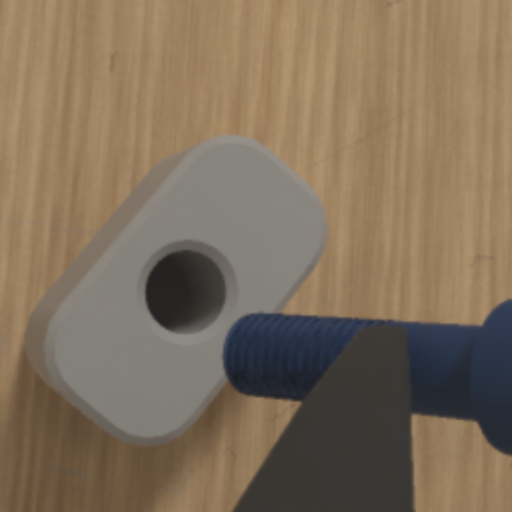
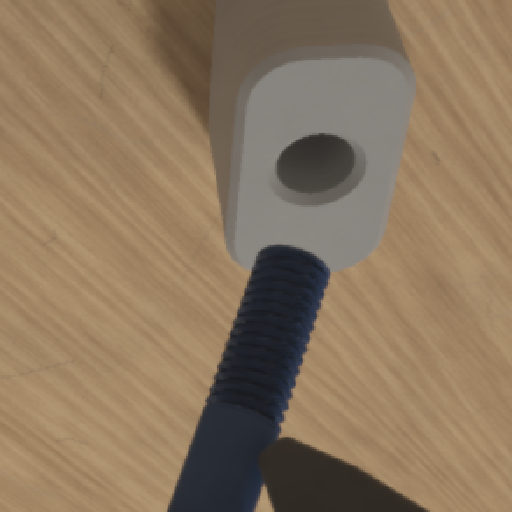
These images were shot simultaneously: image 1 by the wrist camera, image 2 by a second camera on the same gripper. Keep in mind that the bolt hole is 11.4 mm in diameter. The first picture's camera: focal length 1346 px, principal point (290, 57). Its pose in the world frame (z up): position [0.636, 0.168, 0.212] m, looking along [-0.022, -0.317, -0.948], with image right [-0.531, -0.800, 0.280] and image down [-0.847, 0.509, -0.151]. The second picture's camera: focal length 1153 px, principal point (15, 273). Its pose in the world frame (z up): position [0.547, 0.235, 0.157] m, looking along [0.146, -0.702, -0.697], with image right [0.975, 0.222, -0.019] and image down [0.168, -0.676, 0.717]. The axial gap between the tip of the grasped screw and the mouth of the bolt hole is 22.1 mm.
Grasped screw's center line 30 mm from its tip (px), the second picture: (223, 474)
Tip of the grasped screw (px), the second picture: (294, 263)
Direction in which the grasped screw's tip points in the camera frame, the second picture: [0.38, -0.85, 0.38]
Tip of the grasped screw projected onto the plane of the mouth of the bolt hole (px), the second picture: (271, 154)
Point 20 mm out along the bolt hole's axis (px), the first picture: (221, 294)
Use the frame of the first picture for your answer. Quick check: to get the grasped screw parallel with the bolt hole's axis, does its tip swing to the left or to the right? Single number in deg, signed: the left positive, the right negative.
-29
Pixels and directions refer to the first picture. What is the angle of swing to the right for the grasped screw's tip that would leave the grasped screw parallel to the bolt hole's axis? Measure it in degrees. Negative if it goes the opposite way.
29
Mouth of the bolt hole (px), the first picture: (188, 292)
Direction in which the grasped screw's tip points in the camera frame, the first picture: [-0.71, 0.10, 0.70]
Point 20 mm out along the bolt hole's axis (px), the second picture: (341, 268)
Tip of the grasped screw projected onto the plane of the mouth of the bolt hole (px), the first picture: (209, 344)
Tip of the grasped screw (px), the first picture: (250, 353)
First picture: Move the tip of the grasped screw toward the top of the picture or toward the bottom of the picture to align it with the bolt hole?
Up
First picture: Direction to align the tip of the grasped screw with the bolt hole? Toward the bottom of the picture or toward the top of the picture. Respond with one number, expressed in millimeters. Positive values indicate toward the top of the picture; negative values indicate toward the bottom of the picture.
7.0
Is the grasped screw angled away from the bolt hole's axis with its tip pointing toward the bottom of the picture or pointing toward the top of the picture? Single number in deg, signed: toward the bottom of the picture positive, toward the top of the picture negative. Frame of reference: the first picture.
-1
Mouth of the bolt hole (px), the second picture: (316, 170)
